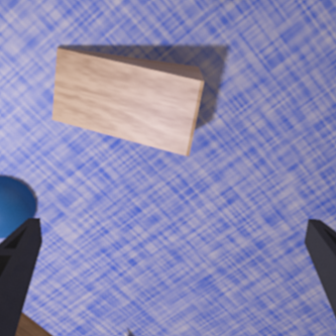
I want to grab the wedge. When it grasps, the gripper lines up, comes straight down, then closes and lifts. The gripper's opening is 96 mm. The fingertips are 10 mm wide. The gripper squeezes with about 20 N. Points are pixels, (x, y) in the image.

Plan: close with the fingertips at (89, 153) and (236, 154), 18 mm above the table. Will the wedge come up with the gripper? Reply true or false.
false
